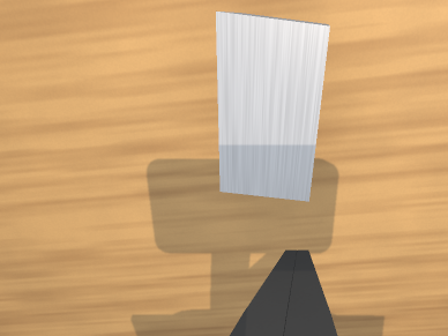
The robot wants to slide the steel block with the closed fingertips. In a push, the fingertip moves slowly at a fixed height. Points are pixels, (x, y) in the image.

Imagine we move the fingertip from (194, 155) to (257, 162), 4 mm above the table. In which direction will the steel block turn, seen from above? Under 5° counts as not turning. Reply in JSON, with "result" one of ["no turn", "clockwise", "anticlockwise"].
{"result": "anticlockwise"}

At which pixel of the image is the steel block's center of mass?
(274, 107)

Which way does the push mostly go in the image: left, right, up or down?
right
